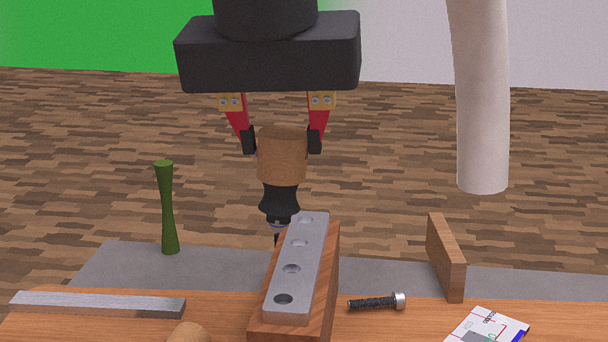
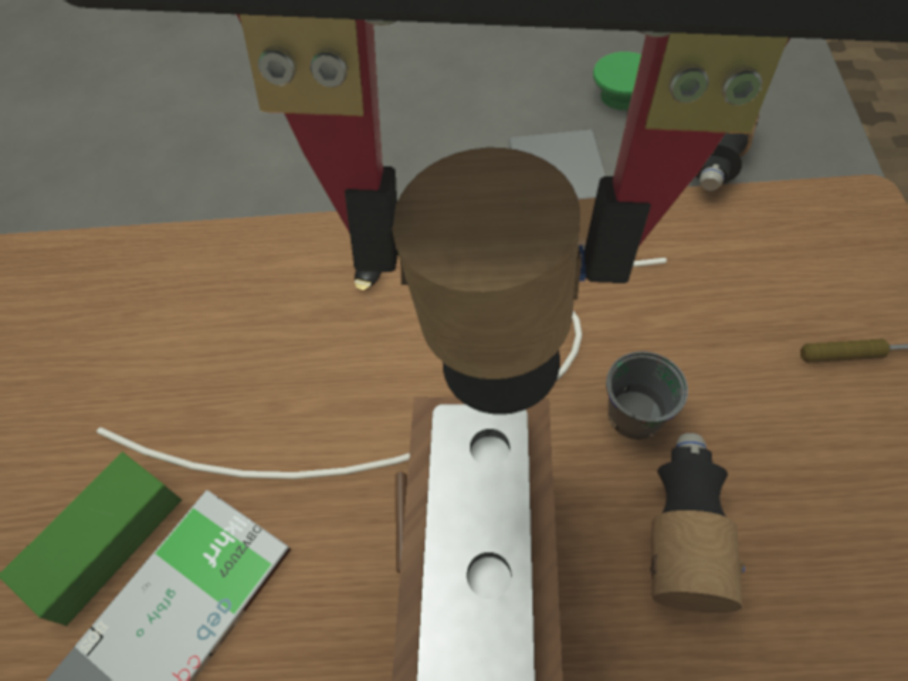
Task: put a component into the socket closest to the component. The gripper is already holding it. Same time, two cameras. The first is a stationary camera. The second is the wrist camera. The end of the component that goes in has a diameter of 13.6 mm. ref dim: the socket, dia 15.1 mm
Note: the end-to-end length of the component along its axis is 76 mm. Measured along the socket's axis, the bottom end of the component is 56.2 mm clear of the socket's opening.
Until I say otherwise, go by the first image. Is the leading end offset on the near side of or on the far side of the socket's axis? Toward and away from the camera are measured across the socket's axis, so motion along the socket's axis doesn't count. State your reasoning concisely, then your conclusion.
The first image: leading end at (277, 229), socket at (283, 299)
The second image: leading end at (504, 390), socket at (489, 447)
Let g be the gap along the axis, d the offset away from the first image's camera, and s the offset to the right in the first image
s ≈ -3.4 mm
In the first image it looks 50.9 mm out along the axis: 0.83 g + 0.55 d = 50.9
In the second image it looks 16.0 mm out along the axis: 0.39 g - 0.91 d - 0.13 s = 16.0
Solving: g = 56.6 mm, d = 7.2 mm
Answer: Far side
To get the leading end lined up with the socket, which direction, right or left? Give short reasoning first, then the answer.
Leading end at (277, 229), socket at (283, 299)
Gap along the axis ≈ 56.2 mm
Pushed straight in, it lands at (278, 293)
Its miss has a component of 4.4 px left
Scale that way ≈ 1.3 px/mm
Offset = 4.4 / 1.3 = 3.4 mm
Answer: Right
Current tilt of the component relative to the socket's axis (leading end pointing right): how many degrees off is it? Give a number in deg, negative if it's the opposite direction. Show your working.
Leading end at (277, 229)
50 mm back along its center line: (281, 166)
If it were straight, that would be at (277, 167)
The difference has a component of 4.6 px right
At about 1.4 px/mm, that's 4.6 / 1.4 = 3.3 mm
Its upper end leans asin(3.3 / 50) = 4° that way, so its leading end points left
Answer: -4
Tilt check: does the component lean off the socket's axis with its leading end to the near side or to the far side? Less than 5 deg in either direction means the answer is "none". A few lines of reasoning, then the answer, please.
Leading end at (277, 229)
50 mm back along its center line: (281, 166)
If it were straight, that would be at (277, 167)
The difference has a component of 0.7 px to the far side
At about 0.53 px/mm, that's 0.7 / 0.53 = 1.3 mm
Its upper end leans asin(1.3 / 50) = 1° that way, so its leading end points to the near side
Answer: none
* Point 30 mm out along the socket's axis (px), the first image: (282, 265)
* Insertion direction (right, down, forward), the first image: [-0.01, 0.92, 0.39]
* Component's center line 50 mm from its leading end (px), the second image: (493, 292)
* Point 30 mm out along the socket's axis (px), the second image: (489, 410)
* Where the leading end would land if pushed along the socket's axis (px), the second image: (502, 464)
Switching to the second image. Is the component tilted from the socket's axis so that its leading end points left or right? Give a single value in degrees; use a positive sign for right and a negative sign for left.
+3
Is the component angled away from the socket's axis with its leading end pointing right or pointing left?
Right
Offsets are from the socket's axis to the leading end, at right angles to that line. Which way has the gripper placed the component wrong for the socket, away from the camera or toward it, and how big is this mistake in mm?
Toward the camera, 6.6 mm.
